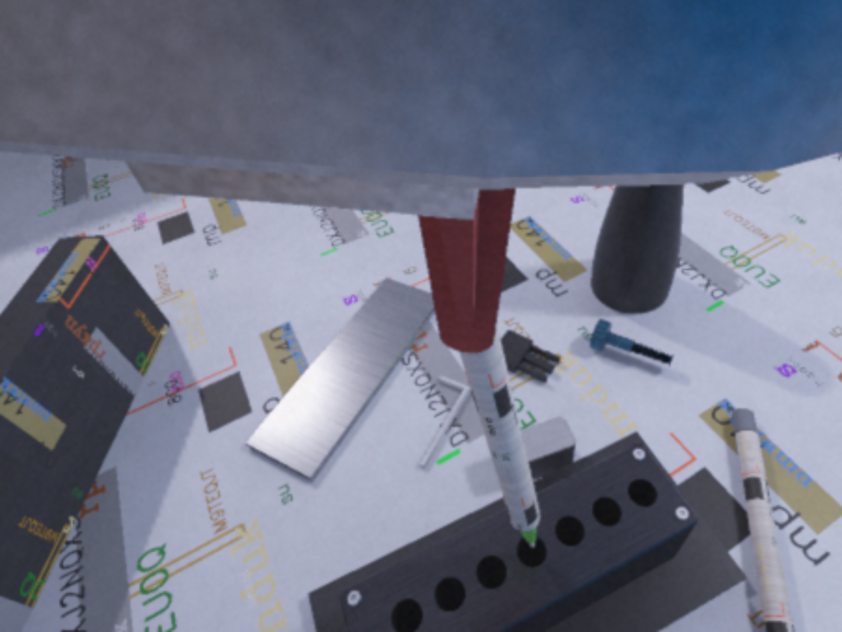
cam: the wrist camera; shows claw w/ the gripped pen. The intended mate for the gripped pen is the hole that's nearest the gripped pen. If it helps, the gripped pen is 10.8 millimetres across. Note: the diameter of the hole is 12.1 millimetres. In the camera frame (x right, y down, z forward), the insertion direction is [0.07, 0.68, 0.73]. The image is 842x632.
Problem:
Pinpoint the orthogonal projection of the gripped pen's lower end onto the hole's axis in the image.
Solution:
[531, 546]
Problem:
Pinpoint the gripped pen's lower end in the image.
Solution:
[532, 545]
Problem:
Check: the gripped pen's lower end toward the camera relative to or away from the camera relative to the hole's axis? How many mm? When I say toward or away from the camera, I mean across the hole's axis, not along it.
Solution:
0.3 mm away
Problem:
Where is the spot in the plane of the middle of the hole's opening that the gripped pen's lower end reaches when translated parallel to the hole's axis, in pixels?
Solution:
[532, 550]
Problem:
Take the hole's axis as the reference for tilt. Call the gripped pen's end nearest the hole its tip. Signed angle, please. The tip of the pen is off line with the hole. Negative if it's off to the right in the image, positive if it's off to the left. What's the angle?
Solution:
-7°
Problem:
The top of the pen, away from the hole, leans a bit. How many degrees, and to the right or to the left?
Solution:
7° to the left
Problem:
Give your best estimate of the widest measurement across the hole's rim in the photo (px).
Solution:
33
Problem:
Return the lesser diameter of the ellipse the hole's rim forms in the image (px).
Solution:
30
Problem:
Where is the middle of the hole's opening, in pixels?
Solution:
[531, 551]
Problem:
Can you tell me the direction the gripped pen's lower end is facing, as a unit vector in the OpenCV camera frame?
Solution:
[0.19, 0.74, 0.64]
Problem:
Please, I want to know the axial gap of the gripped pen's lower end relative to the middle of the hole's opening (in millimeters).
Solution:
5.2
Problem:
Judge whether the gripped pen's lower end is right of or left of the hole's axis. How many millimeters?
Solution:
0.5 mm right
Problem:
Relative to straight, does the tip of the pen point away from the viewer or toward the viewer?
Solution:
toward
